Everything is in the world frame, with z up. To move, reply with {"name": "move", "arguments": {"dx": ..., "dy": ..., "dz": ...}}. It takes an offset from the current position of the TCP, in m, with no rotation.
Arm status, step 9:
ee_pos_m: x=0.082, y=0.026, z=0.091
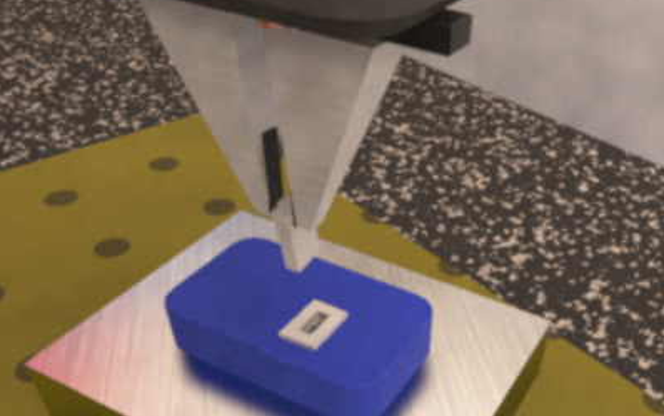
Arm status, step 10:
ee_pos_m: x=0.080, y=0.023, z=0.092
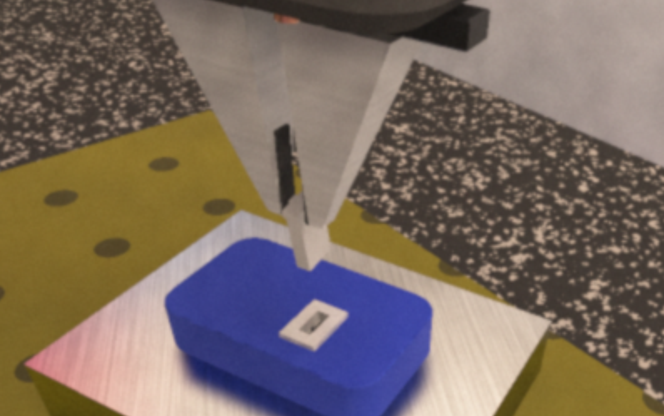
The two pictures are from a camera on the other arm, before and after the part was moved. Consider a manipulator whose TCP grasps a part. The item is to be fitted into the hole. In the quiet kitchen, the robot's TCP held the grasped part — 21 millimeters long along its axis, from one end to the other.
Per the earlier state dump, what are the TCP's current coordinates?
x=0.080, y=0.023, z=0.092
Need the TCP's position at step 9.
x=0.082, y=0.026, z=0.091
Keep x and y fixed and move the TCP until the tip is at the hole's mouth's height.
{"name": "move", "arguments": {"dx": 0.000, "dy": 0.000, "dz": -0.030}}
